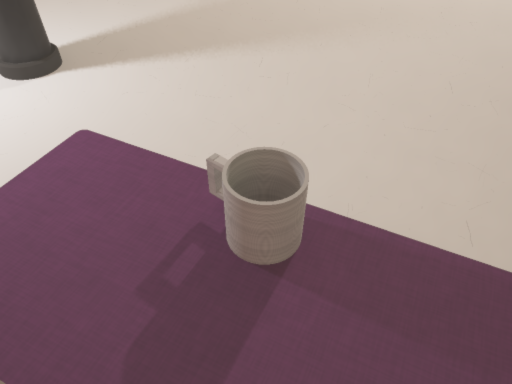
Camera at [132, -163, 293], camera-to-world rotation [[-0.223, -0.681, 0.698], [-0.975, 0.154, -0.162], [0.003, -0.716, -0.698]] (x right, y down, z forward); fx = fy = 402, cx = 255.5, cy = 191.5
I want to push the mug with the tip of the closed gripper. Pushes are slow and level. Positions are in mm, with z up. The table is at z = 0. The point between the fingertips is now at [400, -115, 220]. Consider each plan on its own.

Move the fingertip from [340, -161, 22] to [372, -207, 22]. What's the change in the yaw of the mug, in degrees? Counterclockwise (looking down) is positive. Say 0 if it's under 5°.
-8

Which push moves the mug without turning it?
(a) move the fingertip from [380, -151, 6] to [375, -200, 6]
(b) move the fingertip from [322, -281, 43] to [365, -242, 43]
(a)

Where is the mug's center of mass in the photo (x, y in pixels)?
[259, 206]
